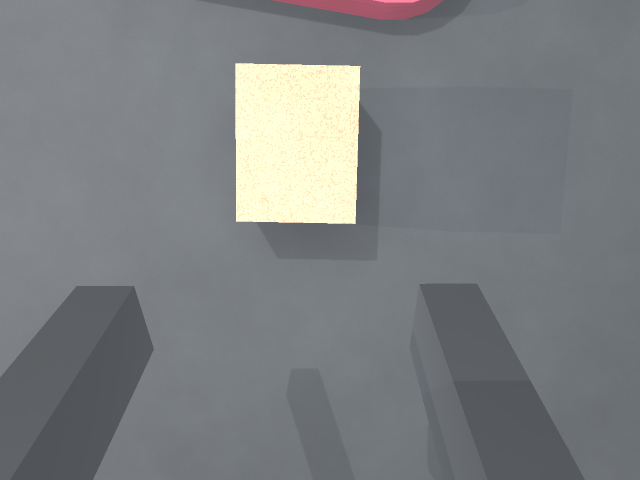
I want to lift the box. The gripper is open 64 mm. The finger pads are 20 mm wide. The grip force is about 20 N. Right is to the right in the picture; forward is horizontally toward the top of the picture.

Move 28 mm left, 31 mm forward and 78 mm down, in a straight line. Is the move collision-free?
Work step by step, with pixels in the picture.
Path of the gripper's tip: (279, 318) to (231, 189)
Height above the table: 117 mm to 38 mm
After 81 mm, a finger hits the box at (312, 216).
Answer: No.

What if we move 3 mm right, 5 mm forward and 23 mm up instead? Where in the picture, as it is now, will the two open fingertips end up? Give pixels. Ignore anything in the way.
(103, 333) and (459, 331)

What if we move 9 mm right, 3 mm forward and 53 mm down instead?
(232, 265) and (405, 264)

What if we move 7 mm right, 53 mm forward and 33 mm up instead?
(71, 28) and (525, 24)

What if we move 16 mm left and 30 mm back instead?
(86, 435) and (346, 433)

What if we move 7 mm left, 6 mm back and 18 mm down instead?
(147, 319) and (373, 317)

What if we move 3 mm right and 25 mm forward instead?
(153, 215) and (431, 213)

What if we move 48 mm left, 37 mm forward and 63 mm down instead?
(86, 173) and (253, 172)

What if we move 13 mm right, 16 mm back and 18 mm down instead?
(221, 353) and (445, 352)
